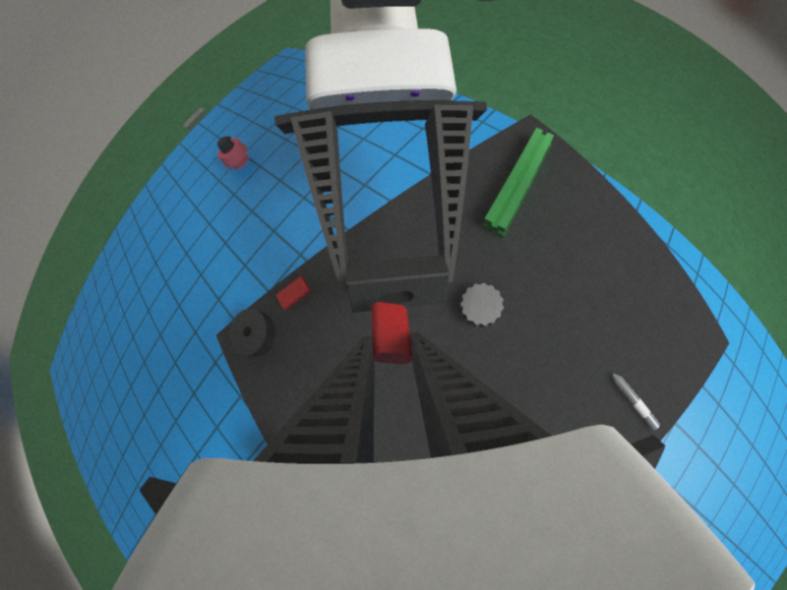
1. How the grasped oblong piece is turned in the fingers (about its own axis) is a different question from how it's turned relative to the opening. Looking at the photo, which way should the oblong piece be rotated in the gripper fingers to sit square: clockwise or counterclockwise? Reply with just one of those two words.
counterclockwise
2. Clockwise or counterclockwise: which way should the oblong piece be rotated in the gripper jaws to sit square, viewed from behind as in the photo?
Counterclockwise
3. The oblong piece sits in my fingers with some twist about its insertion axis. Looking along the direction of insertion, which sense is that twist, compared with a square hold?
Clockwise
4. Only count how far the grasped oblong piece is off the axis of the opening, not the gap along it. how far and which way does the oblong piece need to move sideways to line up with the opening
4.9 mm right
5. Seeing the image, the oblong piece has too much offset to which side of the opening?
The left
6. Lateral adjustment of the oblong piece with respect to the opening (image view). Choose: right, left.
Right
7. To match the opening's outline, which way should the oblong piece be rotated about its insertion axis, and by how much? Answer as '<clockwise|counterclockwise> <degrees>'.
counterclockwise 18
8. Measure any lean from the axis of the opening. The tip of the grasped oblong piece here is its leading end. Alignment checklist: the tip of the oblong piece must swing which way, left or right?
left
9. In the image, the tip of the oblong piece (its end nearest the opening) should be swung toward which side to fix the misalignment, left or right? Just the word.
left
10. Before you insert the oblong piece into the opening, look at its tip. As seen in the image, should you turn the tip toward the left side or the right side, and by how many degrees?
The left side, 2 degrees
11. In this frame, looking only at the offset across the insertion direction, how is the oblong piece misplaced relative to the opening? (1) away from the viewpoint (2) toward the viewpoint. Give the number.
2
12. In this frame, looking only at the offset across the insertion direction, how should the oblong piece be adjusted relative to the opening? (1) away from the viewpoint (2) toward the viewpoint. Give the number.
1
